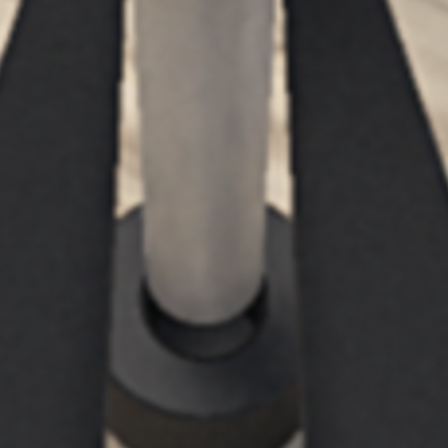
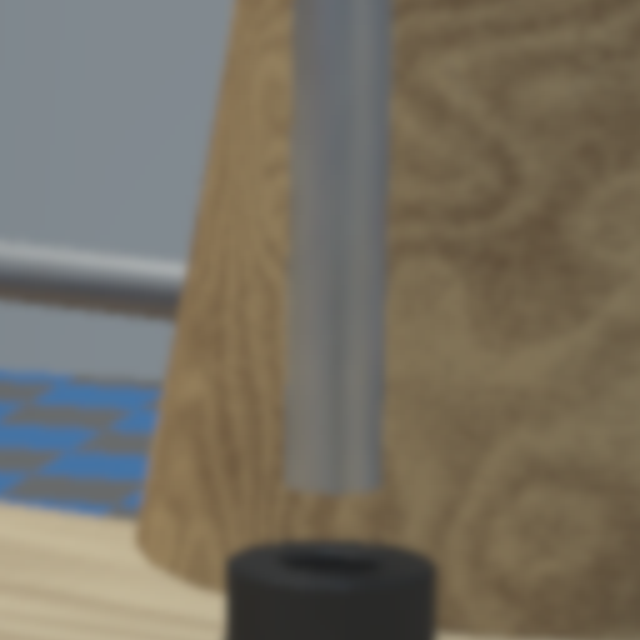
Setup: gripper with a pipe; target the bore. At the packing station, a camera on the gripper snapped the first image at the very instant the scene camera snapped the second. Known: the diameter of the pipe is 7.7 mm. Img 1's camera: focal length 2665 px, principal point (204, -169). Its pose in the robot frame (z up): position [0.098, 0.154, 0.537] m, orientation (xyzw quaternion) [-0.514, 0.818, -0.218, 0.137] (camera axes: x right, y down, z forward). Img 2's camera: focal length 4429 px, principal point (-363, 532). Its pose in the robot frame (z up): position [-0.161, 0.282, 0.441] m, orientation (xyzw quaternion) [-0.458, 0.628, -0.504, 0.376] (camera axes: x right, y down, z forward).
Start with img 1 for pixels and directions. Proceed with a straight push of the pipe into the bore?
Yes. It's lined up and straight, so slide it straight in.
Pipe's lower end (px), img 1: (204, 267)
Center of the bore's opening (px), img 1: (204, 298)
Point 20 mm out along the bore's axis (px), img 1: (204, 186)
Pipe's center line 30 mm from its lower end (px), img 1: (204, 77)
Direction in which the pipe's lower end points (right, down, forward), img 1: [0.00, 0.50, 0.87]
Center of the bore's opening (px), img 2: (331, 560)
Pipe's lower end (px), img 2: (332, 484)
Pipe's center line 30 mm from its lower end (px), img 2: (341, 109)
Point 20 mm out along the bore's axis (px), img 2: (336, 314)
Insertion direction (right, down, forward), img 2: [0.01, 0.98, 0.21]
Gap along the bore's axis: 6 mm
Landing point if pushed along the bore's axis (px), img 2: (331, 560)
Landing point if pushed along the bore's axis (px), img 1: (204, 300)
